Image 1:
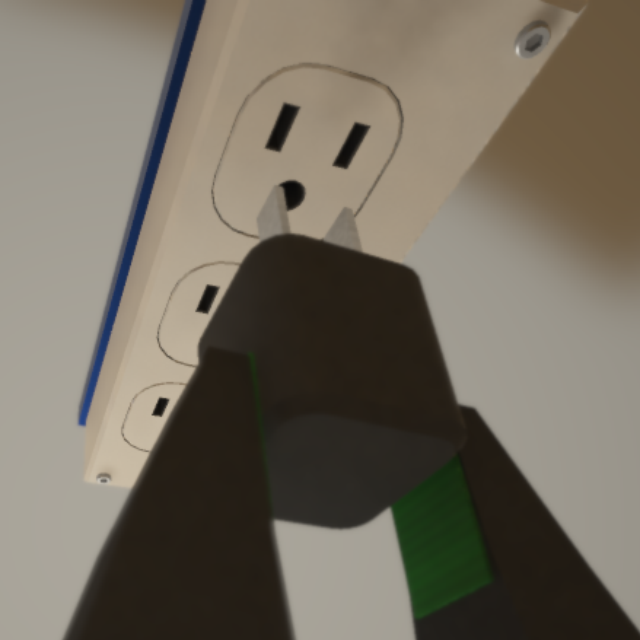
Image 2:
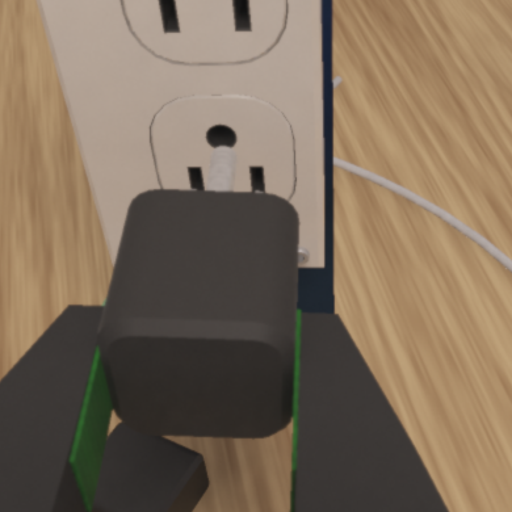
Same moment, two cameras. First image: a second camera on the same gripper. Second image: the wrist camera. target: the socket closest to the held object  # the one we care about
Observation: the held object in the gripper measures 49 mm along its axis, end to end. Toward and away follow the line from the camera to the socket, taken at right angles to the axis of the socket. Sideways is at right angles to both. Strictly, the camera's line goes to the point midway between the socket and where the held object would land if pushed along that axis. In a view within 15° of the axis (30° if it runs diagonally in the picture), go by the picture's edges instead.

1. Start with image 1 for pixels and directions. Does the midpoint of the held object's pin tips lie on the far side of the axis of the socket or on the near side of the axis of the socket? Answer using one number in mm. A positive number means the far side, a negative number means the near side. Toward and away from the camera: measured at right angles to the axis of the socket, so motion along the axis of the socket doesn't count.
3
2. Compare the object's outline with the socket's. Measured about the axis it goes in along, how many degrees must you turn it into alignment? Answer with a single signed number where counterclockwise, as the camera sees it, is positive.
+4 degrees
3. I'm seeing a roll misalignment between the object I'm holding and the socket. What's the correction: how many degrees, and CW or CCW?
4° CCW
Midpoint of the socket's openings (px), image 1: [303, 165]
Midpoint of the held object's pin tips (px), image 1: [288, 238]
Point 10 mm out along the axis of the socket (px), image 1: [310, 202]
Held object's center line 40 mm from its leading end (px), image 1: [320, 425]
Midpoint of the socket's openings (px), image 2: [224, 161]
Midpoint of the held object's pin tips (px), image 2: [225, 180]
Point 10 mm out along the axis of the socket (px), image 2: [220, 193]
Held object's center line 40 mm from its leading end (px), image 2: [204, 344]
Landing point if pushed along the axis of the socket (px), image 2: [230, 139]
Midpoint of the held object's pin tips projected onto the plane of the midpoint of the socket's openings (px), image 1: [280, 191]
